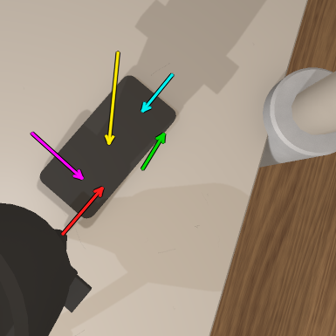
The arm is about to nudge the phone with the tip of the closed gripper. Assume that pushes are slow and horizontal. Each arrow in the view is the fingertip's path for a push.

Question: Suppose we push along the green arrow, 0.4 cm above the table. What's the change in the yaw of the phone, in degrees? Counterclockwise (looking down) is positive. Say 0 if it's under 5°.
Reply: 0
